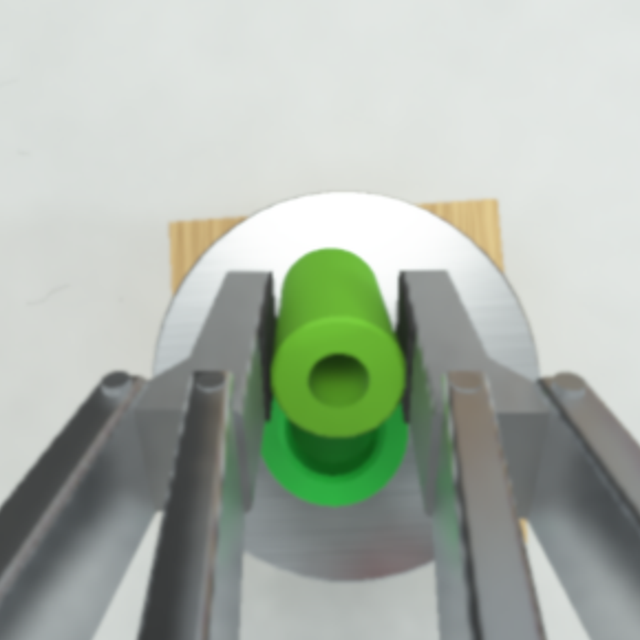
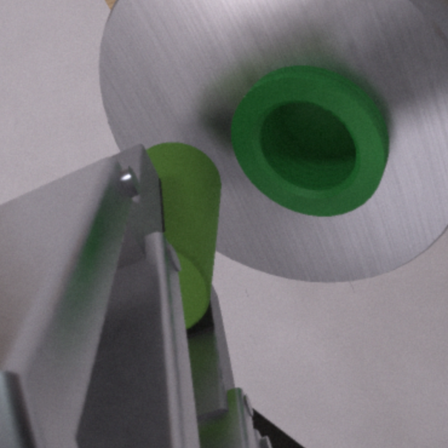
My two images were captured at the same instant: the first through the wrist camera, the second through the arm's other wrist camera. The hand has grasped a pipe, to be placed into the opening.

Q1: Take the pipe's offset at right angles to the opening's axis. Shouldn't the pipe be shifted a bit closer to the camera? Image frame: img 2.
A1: Yes

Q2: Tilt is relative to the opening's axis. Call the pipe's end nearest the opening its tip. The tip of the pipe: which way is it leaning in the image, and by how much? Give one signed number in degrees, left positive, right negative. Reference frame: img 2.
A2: 14°

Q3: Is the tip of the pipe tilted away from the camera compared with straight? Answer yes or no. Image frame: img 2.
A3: yes
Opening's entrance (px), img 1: (331, 428)
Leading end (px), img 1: (329, 293)
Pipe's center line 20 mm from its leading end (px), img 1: (332, 322)
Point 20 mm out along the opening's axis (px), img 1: (331, 440)
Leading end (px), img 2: (174, 185)
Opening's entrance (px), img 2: (305, 151)
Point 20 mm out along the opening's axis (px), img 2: (279, 197)
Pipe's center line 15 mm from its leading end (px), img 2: (168, 211)
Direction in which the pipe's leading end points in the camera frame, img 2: [0.23, -0.51, 0.83]
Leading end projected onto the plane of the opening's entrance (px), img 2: (190, 165)
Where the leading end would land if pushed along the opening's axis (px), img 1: (330, 296)

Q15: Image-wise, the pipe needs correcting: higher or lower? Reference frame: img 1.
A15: Lower

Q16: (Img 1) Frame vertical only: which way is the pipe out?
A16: Toward the top
